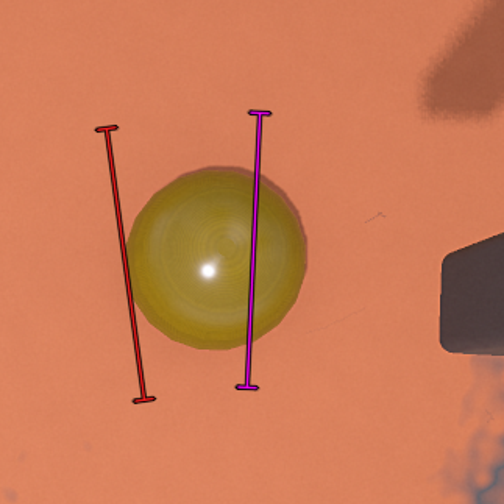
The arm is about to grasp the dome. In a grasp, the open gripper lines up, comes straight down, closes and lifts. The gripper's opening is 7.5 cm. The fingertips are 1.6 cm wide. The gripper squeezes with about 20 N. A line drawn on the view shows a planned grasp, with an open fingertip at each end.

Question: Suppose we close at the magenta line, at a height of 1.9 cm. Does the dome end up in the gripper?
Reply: No.
